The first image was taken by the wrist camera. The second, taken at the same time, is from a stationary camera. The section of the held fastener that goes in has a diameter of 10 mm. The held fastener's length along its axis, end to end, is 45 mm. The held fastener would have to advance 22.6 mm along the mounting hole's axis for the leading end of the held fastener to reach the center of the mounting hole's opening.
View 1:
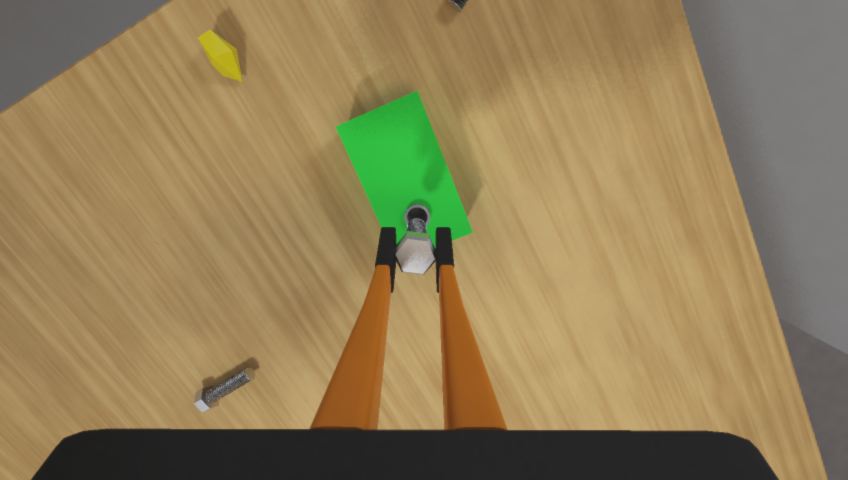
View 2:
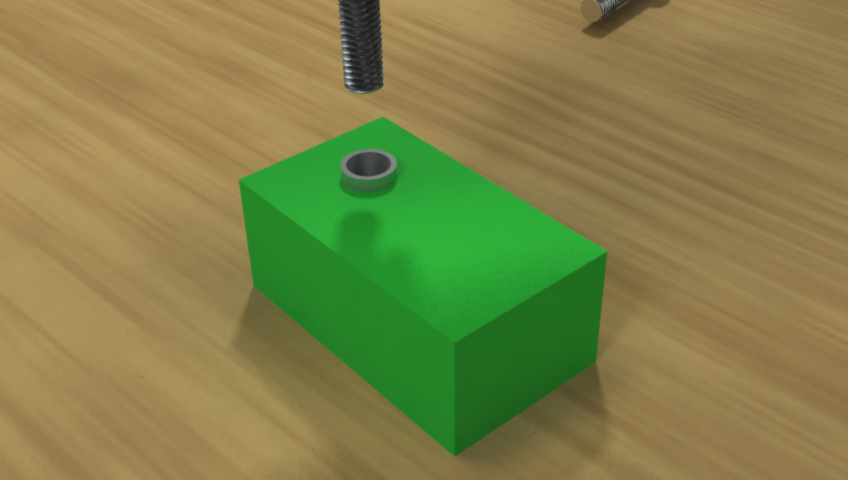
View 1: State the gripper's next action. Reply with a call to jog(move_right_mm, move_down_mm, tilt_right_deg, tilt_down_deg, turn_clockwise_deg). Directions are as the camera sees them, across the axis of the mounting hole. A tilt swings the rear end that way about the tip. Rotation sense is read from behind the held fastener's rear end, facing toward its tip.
jog(0.0, -0.1, 0, -1, 0)
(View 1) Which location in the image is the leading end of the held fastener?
[416, 227]
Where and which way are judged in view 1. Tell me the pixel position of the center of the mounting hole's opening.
[417, 217]
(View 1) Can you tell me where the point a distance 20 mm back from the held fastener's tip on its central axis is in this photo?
[416, 238]
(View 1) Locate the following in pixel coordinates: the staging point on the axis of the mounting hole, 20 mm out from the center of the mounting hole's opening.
[416, 225]
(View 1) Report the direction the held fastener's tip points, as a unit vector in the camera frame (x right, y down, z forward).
[-0.01, -0.29, 0.96]
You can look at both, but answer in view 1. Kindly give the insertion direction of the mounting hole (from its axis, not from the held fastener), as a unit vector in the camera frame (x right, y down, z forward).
[0.00, -0.28, 0.96]
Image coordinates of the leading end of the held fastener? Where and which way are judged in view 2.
[364, 85]
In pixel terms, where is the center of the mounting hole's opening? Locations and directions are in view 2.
[368, 164]
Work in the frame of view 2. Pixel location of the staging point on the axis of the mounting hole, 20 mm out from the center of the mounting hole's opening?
[364, 95]
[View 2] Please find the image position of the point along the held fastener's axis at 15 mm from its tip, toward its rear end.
[360, 28]
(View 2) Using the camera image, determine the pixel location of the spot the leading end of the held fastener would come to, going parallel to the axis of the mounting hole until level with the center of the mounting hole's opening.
[368, 163]
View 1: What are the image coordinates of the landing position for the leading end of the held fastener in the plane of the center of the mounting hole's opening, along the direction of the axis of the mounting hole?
[417, 217]
